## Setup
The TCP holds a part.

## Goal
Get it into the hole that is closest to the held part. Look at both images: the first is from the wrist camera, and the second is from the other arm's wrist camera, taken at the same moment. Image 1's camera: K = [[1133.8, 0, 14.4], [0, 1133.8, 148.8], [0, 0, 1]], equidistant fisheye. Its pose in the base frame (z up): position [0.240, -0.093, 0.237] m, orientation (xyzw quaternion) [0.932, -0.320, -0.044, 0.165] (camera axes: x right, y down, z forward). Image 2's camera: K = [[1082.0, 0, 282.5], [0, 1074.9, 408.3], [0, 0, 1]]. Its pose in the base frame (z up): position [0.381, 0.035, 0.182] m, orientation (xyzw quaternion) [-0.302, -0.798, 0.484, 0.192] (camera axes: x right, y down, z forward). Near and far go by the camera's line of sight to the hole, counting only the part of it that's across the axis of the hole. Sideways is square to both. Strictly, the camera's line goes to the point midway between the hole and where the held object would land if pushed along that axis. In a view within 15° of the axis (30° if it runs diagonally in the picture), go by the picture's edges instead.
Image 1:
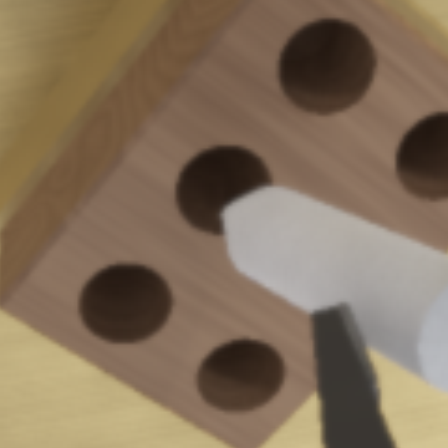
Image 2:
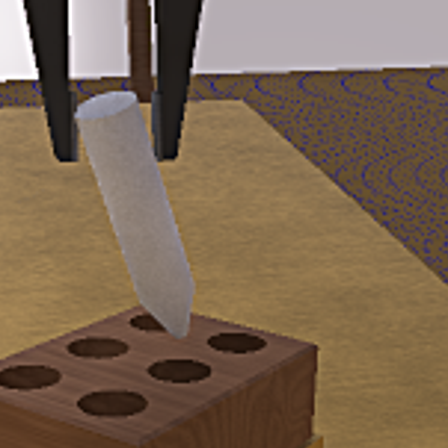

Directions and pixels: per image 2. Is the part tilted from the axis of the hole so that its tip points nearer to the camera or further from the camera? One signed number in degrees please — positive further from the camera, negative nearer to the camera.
13
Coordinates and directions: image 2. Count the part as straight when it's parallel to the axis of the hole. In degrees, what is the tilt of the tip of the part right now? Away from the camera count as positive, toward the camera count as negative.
+13°
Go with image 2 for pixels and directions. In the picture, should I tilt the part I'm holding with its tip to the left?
Yes
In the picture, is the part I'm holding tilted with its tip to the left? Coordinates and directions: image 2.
No
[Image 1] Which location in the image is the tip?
(232, 214)
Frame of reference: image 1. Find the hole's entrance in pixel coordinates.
(224, 190)
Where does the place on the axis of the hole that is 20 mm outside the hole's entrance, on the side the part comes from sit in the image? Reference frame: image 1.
(242, 245)
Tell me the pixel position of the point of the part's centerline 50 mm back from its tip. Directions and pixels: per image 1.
(405, 301)
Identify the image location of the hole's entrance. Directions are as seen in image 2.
(179, 370)
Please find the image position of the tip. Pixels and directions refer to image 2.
(180, 334)
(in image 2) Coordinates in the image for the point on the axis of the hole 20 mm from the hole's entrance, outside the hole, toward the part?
(180, 298)
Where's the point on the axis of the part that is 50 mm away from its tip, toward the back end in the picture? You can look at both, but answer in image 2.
(123, 159)
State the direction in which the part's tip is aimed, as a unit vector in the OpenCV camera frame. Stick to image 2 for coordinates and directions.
[0.21, 0.77, 0.60]
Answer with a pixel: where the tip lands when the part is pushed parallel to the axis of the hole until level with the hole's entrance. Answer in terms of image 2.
(180, 371)
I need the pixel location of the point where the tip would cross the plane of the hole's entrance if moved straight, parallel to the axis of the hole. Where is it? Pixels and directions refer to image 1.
(223, 188)
